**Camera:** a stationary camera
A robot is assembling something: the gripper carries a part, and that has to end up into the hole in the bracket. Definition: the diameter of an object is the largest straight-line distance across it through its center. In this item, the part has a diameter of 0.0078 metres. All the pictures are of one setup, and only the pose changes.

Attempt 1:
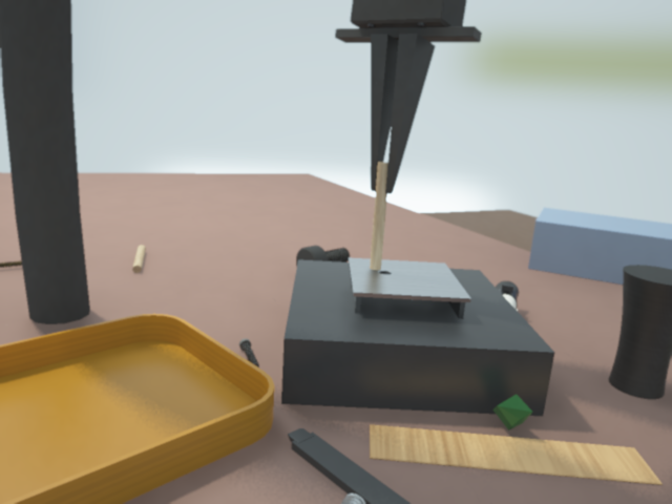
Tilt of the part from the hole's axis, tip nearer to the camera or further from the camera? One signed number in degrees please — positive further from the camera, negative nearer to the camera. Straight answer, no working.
0
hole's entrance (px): (385, 272)
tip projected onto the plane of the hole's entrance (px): (375, 269)
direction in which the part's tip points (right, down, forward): [-0.06, 0.96, 0.26]

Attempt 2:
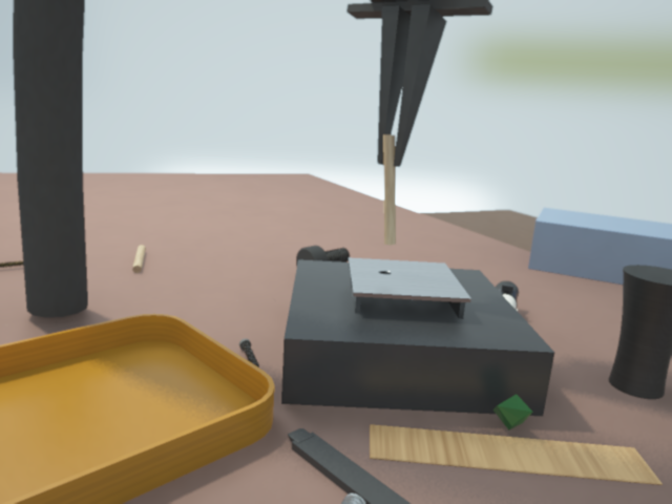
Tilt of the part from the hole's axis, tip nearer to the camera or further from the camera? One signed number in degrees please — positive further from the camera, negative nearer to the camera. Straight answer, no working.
-2
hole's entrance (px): (385, 272)
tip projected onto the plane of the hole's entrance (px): (387, 270)
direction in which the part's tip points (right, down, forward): [0.03, 0.98, 0.22]

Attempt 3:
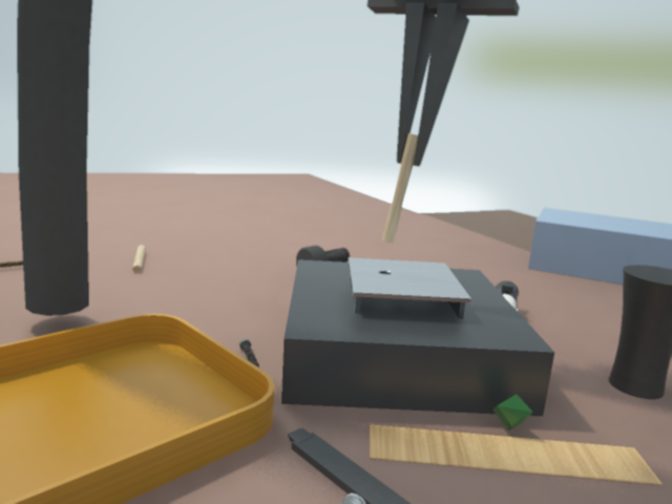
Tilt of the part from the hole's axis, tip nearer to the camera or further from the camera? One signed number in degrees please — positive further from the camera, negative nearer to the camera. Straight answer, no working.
-3
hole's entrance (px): (385, 272)
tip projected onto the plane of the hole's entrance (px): (384, 271)
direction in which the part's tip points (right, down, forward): [-0.22, 0.95, 0.23]

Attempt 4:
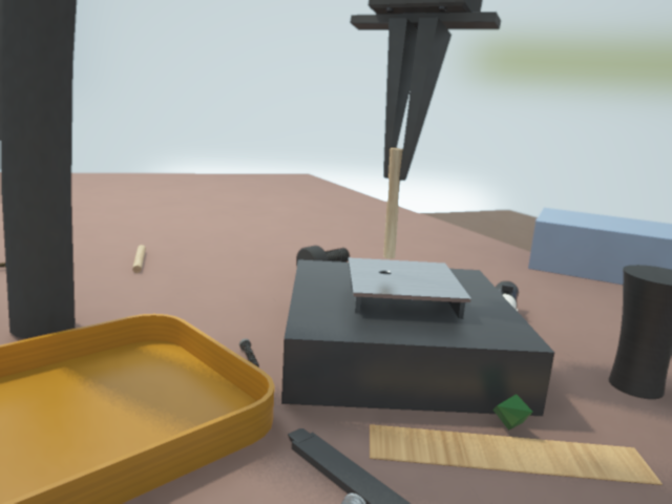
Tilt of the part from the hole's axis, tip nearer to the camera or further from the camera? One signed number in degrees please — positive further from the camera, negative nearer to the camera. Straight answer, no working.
2
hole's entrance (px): (385, 272)
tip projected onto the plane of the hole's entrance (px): (387, 272)
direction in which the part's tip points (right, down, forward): [-0.03, 0.95, 0.30]

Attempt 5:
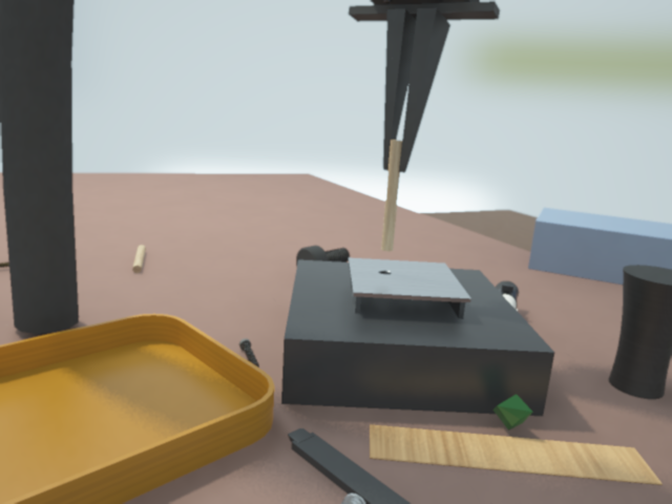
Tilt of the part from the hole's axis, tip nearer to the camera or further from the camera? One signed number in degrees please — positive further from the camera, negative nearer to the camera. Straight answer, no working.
0
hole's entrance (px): (385, 272)
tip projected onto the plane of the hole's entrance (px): (385, 272)
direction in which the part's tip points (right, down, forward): [-0.06, 0.96, 0.26]

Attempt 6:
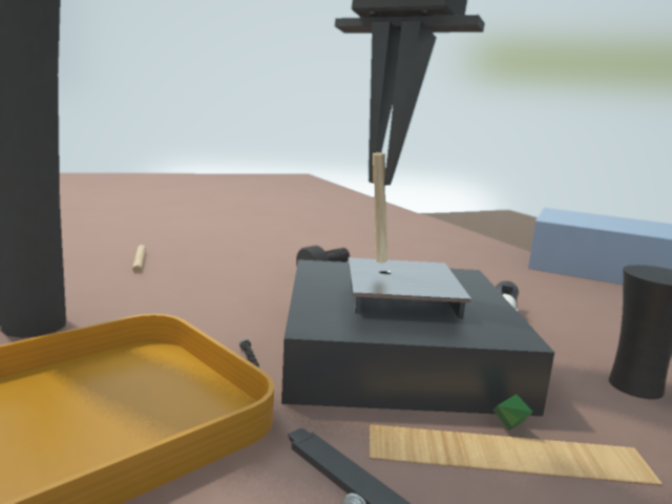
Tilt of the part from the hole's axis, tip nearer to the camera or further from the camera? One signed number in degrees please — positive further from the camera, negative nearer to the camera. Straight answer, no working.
5
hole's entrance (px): (385, 272)
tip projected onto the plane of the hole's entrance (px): (380, 272)
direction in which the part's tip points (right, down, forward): [0.05, 0.94, 0.33]

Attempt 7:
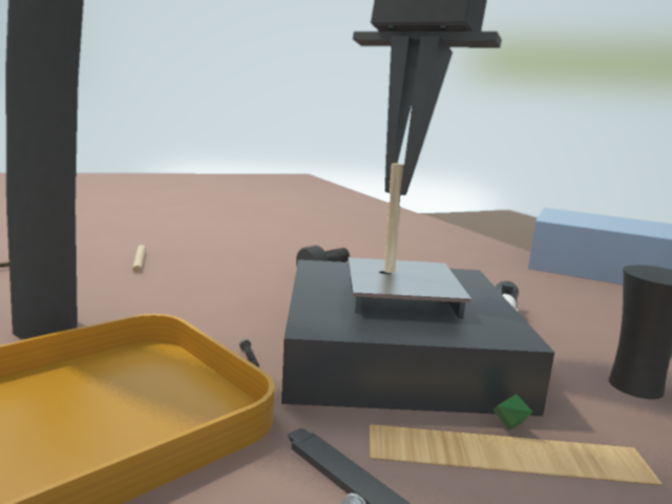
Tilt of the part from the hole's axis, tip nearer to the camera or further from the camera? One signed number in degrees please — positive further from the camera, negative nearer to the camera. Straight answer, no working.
1
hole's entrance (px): (385, 272)
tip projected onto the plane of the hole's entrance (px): (389, 272)
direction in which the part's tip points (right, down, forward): [-0.04, 0.96, 0.29]
